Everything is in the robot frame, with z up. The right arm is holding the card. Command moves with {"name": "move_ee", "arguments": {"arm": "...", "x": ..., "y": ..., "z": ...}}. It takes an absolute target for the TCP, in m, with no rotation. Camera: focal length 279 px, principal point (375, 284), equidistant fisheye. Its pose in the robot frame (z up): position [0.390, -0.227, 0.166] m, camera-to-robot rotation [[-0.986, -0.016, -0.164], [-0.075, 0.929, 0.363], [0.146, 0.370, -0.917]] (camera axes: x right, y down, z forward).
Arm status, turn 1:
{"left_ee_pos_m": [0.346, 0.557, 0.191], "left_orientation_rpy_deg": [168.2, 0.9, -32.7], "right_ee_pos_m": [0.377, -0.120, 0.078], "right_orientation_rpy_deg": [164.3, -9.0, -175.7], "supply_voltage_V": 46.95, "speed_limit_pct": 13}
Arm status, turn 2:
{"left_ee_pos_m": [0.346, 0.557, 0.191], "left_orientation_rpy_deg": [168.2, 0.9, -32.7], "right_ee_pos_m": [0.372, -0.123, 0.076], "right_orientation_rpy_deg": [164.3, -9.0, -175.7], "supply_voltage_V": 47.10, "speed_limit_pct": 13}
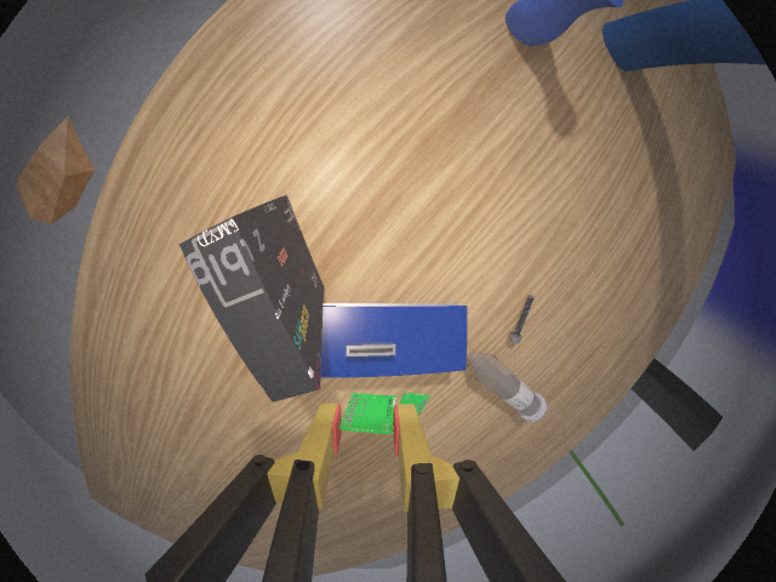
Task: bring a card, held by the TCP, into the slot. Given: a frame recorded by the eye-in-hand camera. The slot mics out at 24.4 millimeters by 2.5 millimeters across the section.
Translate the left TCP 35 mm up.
{"name": "move_ee", "arguments": {"arm": "left", "x": 0.346, "y": 0.557, "z": 0.226}}
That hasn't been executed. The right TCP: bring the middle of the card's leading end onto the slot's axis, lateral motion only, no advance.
{"name": "move_ee", "arguments": {"arm": "right", "x": 0.373, "y": -0.145, "z": 0.065}}
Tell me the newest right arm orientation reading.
[164.3, -9.0, -175.7]
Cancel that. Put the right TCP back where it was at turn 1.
{"name": "move_ee", "arguments": {"arm": "right", "x": 0.377, "y": -0.120, "z": 0.078}}
